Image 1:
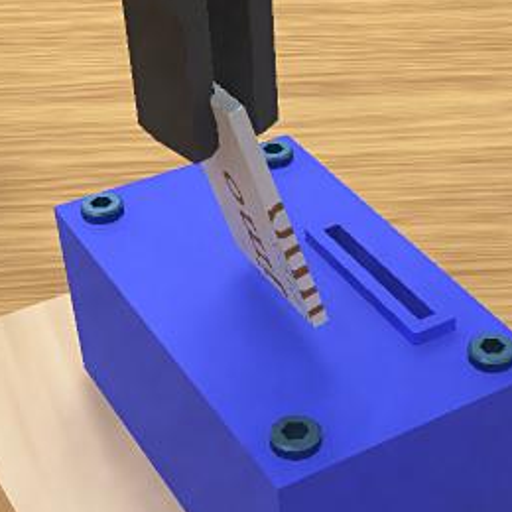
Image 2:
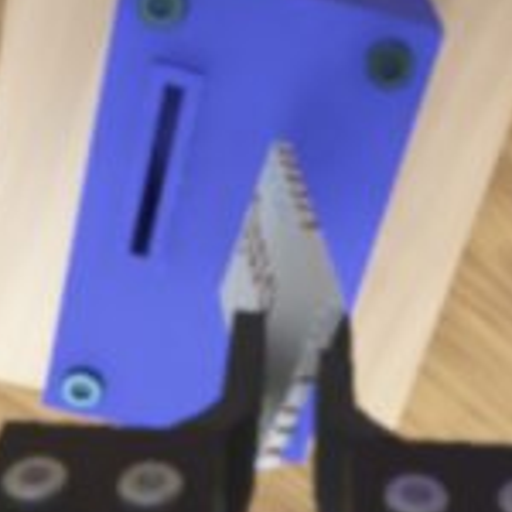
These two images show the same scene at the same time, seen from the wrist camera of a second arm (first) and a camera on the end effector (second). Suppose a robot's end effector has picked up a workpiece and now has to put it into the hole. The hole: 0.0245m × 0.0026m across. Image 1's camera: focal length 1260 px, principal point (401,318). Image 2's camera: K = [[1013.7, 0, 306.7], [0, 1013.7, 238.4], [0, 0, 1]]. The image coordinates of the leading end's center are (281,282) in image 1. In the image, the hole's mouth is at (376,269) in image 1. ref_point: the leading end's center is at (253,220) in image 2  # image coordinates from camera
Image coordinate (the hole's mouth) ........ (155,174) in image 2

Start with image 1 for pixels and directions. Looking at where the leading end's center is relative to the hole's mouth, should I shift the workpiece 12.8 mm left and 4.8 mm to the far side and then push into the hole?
Not yet. That move goes the wrong way. Swing the workpiece's back end 15 degrees right, pivoting on its leading end. Twist it 3 degrees counterclockwise, as seen from its back end. Shift the workpiece 12.8 mm right and 4.8 mm to the far side. Then slide it straight in.

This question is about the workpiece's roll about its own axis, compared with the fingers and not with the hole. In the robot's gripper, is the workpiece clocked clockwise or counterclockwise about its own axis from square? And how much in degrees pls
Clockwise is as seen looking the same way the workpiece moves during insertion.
16 degrees clockwise
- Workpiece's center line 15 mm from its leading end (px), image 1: (243,192)
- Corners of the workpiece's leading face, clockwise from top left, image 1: (238,248), (251,241), (329,320), (314,329)
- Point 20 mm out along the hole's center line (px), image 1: (376,142)
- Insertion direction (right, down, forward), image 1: [-0.01, 0.78, 0.62]
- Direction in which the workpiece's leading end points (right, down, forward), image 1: [0.25, 0.73, 0.63]
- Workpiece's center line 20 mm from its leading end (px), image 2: (279,319)
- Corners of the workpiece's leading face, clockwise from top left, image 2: (273,140), (289,143), (234,293), (219,291)
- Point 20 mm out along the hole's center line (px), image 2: (129,242)
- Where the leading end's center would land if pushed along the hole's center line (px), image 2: (253,214)
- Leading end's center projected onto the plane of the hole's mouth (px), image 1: (281,293)

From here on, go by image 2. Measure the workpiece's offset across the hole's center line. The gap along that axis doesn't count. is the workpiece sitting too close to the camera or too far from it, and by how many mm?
too far from the camera, 2.1 mm
